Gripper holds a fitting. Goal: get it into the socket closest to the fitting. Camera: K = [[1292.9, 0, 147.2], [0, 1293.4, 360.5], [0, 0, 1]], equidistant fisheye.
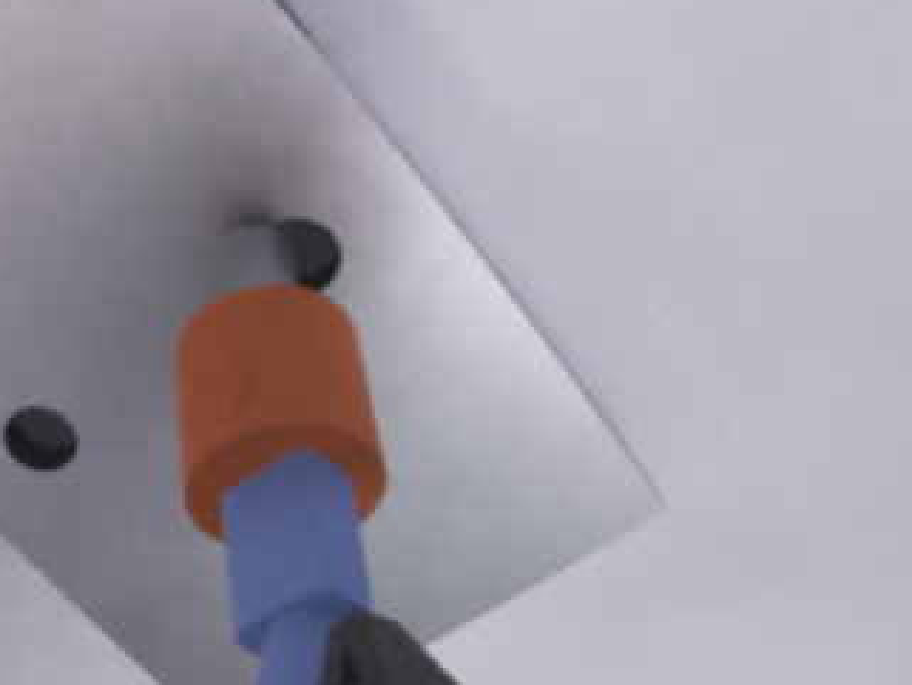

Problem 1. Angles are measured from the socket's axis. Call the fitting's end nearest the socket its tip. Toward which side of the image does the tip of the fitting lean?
Left
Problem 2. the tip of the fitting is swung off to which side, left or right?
left
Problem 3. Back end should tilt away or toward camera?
toward
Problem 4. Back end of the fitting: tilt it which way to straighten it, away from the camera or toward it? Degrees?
Toward the camera, 16°
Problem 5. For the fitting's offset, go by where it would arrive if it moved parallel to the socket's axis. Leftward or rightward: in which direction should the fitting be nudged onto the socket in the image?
Rightward
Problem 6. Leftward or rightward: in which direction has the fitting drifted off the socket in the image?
Leftward
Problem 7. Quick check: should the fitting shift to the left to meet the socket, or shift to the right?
It should shift to the right.
